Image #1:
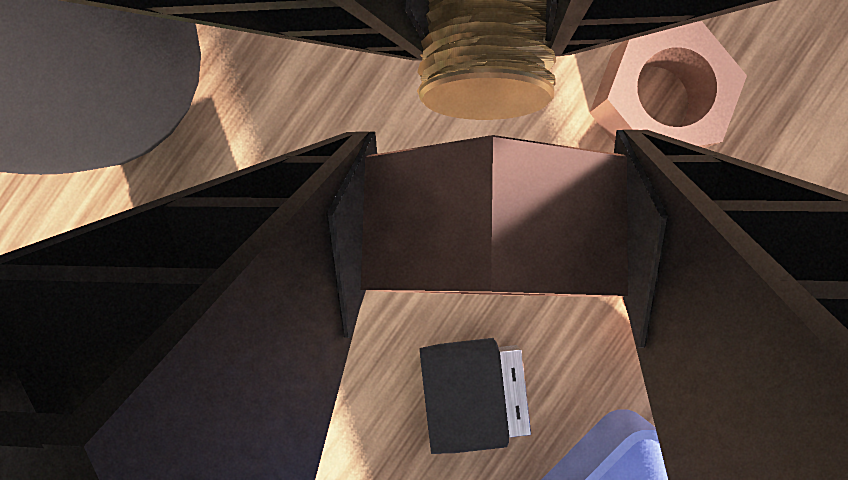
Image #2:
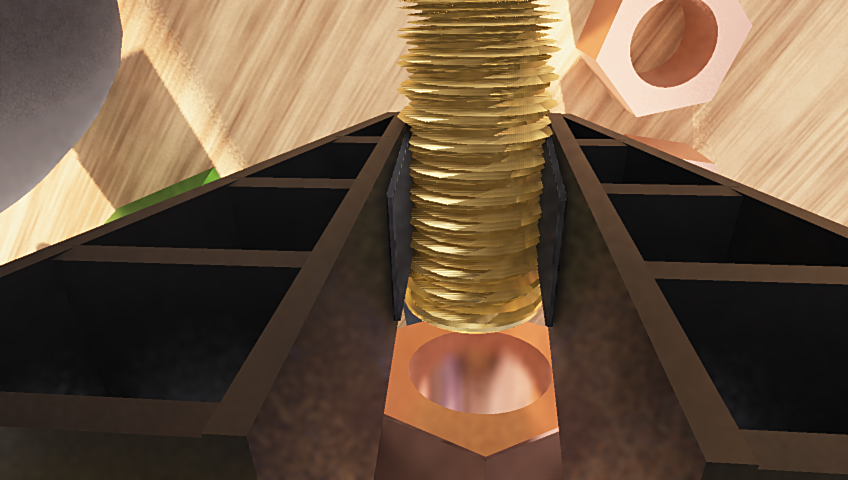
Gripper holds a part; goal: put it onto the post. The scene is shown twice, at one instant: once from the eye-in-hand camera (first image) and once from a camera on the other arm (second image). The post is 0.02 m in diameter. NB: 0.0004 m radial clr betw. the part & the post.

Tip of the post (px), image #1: (485, 101)
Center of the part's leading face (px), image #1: (492, 170)
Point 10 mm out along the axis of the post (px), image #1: (484, 169)
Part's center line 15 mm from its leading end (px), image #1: (491, 279)
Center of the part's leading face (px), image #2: (479, 367)
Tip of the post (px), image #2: (472, 299)
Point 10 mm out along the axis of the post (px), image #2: (471, 359)
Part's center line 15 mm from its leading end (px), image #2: (477, 448)
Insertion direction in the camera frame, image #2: [-0.02, -0.92, -0.39]
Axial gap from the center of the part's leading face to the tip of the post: 10.4 mm
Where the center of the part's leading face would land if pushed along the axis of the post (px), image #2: (481, 304)
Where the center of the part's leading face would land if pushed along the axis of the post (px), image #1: (493, 97)

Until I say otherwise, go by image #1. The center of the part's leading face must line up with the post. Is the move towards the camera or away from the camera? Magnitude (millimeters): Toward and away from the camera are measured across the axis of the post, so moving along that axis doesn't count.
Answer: Away, 1.5 mm

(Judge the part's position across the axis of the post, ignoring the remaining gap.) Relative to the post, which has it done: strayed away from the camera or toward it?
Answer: toward

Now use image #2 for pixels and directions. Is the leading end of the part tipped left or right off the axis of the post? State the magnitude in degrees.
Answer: 0°

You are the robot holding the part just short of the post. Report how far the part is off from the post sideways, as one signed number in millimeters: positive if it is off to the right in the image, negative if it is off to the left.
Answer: +1.2 mm

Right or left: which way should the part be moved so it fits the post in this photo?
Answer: left
